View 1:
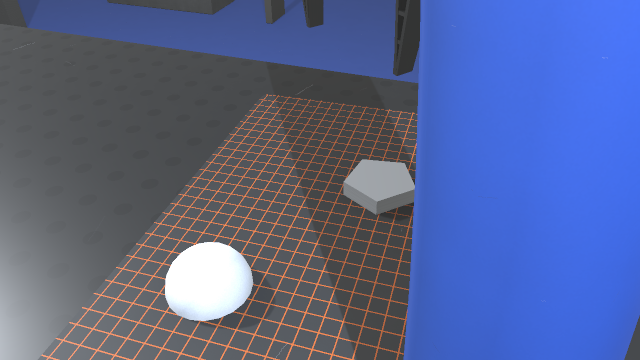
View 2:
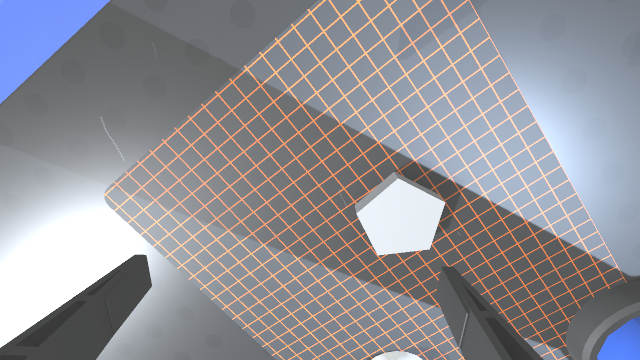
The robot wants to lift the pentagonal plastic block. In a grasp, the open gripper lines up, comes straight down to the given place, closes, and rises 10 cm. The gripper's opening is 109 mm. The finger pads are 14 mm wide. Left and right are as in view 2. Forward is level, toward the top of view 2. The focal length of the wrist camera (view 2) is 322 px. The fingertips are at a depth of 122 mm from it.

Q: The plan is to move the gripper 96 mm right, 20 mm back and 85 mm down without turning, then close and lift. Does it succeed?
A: No.

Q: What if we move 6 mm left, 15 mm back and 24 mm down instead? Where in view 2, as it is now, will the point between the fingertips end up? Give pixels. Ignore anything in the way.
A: (286, 271)

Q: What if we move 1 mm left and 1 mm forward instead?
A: (290, 274)

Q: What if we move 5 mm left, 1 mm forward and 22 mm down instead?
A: (286, 241)

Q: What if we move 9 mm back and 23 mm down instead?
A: (298, 260)
